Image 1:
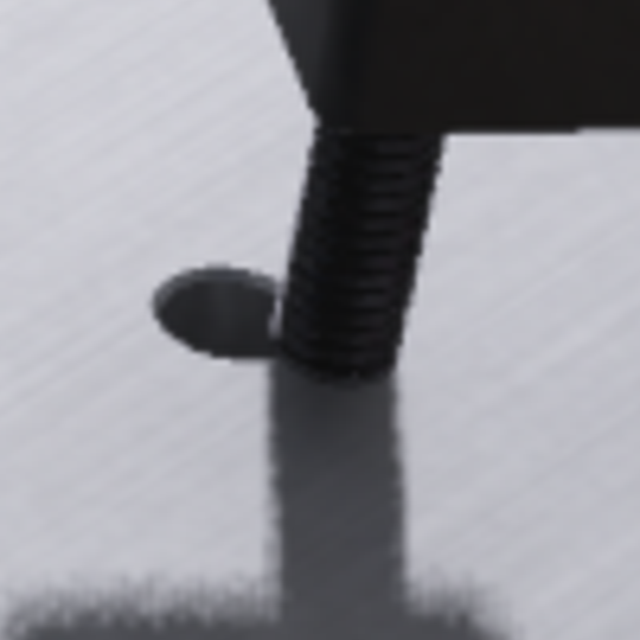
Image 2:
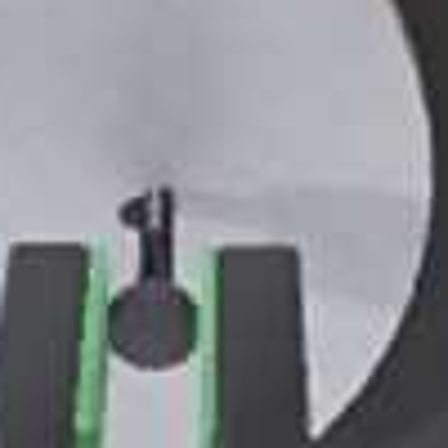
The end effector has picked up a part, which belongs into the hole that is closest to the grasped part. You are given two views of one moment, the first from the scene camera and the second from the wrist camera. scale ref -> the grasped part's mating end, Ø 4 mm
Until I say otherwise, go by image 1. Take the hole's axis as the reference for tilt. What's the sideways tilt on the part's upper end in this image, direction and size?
Right, 2°
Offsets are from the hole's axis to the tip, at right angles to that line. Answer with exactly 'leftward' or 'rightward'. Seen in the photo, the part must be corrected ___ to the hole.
leftward
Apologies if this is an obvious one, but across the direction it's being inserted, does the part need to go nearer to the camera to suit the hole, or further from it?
further
